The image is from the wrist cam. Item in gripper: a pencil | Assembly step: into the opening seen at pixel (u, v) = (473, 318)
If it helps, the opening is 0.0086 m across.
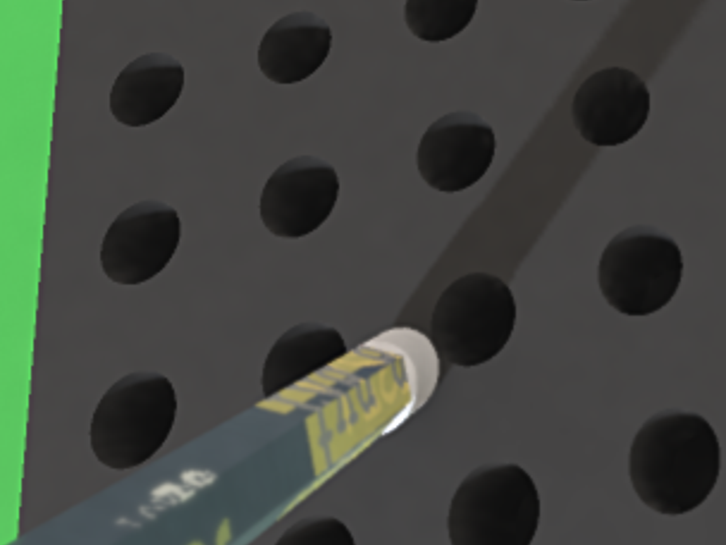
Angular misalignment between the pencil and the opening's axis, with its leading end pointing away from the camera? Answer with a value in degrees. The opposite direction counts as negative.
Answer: 13
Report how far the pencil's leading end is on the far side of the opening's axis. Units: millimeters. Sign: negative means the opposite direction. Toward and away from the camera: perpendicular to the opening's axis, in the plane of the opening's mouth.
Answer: 4.0
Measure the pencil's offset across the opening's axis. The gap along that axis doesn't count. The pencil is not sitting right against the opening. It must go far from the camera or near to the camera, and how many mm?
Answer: Near to the camera, by 4.0 mm.
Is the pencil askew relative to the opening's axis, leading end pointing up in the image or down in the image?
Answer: up
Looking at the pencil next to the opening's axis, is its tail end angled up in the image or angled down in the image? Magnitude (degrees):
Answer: down, 14 degrees
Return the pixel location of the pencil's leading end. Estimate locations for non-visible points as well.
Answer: x=401, y=369
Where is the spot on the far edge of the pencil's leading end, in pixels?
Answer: x=375, y=358
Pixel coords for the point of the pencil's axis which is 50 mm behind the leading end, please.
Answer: x=160, y=534
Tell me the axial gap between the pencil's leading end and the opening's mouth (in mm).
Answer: 1.0 mm
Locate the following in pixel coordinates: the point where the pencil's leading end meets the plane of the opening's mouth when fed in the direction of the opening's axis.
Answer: x=405, y=370
